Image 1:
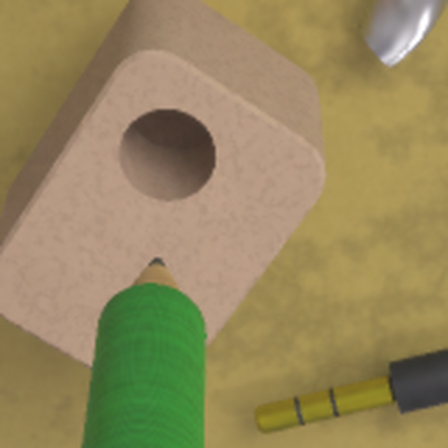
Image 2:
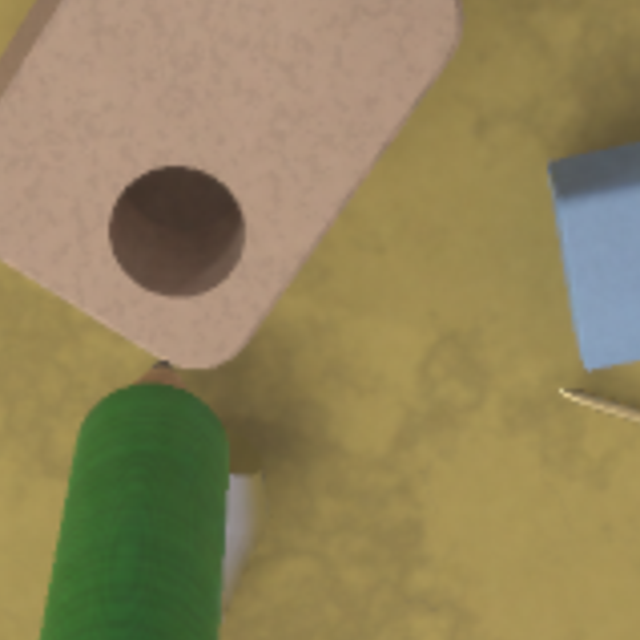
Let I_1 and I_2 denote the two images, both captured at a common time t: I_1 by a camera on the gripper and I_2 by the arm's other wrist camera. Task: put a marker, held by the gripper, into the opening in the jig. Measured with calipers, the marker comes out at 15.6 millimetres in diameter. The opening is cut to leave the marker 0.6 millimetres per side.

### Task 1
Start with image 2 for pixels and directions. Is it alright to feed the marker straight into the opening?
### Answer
Yes. It's lined up and straight, so guide it straight in.
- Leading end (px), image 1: (157, 261)
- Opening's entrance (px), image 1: (167, 155)
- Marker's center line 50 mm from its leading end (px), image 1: (144, 433)
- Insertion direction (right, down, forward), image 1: [0.00, -0.58, 0.82]
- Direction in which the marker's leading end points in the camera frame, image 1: [-0.01, -0.58, 0.81]
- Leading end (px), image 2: (163, 366)
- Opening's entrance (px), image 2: (177, 232)
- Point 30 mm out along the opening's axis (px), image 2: (168, 327)
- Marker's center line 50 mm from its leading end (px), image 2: (137, 583)
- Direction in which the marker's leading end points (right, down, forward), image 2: [0.01, -0.51, 0.86]
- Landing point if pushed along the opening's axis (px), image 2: (176, 231)
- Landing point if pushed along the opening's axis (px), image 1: (168, 156)
